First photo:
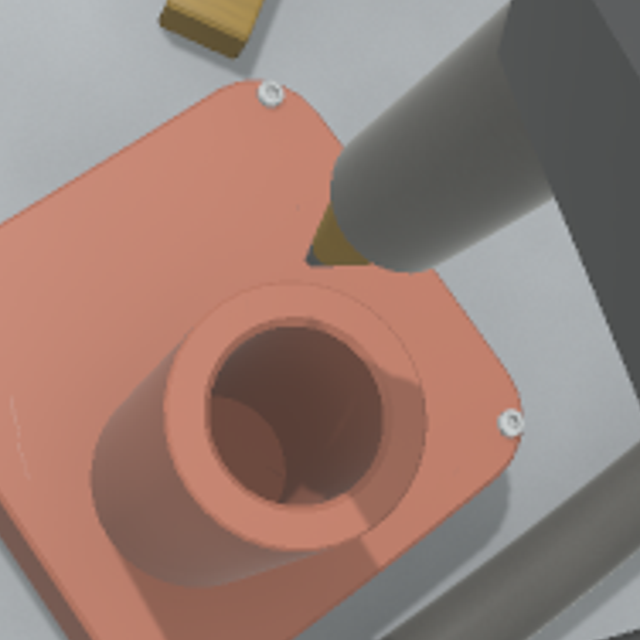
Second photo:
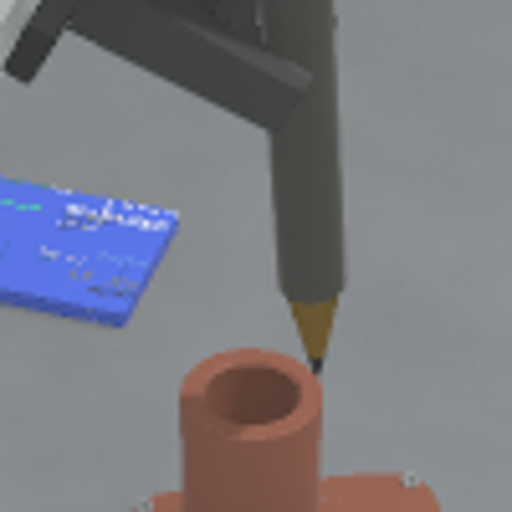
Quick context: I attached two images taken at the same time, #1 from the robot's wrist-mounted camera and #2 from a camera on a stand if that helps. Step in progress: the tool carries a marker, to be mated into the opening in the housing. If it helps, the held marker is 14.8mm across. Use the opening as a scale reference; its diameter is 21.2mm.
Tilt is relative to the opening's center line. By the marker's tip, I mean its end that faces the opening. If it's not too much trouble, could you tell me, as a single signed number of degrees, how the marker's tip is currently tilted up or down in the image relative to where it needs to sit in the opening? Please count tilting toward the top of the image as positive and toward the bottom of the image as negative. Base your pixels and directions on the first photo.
+4°

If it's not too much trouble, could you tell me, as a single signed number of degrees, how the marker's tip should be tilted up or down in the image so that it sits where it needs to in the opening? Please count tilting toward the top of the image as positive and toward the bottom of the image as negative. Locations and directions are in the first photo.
-4°

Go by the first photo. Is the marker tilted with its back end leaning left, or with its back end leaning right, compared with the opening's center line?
Right

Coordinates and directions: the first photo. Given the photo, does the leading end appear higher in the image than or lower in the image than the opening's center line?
Higher

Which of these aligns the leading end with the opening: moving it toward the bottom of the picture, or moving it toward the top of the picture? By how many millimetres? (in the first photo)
Down, 15.3 mm

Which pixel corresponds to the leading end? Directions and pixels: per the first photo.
(311, 260)

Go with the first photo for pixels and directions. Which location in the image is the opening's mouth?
(300, 413)

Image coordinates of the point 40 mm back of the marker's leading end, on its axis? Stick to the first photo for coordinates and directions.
(470, 148)

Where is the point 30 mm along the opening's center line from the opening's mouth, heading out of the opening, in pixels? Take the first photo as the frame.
(394, 350)

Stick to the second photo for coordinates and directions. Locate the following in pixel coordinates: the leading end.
(317, 374)

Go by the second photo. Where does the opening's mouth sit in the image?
(251, 392)

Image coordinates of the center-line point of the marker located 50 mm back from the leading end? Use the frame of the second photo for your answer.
(306, 183)

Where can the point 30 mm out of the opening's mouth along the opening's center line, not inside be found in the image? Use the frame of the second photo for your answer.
(253, 281)

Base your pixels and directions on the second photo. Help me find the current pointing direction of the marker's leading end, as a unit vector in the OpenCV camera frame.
[0.06, 0.66, 0.75]

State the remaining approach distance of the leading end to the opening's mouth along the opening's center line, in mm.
9.7 mm

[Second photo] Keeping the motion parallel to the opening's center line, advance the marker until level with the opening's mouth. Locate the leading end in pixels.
(316, 409)

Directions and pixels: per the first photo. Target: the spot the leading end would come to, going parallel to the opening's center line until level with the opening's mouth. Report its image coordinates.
(285, 284)

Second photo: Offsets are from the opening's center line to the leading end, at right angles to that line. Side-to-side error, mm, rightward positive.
14.4 mm

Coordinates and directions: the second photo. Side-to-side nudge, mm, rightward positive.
-14.4 mm

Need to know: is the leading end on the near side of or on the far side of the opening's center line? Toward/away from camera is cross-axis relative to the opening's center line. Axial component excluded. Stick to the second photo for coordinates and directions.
Near side
